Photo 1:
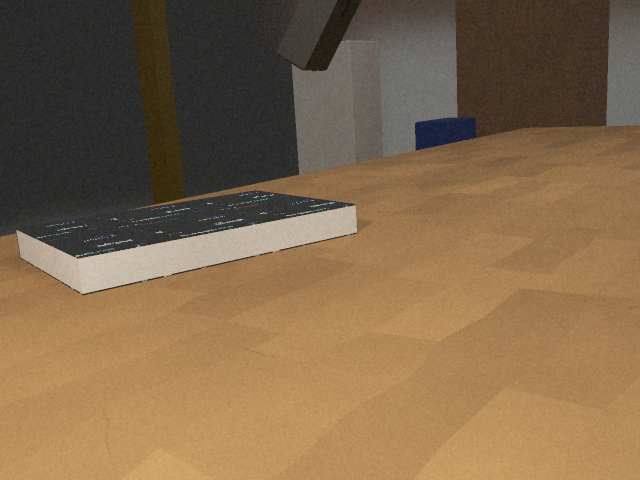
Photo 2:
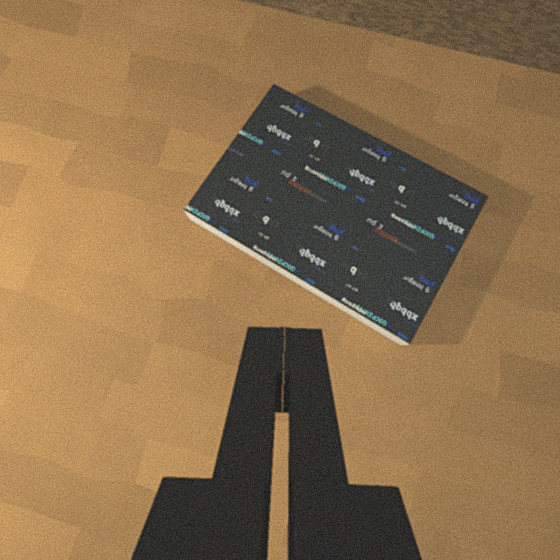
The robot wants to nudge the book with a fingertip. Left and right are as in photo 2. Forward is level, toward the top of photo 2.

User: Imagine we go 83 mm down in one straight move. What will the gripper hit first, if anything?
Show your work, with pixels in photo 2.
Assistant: Path of the gripper's tip: [284, 344] to [284, 347]
Height above the table: 119 mm to 36 mm
Nothing is in the way.
Answer: Nothing
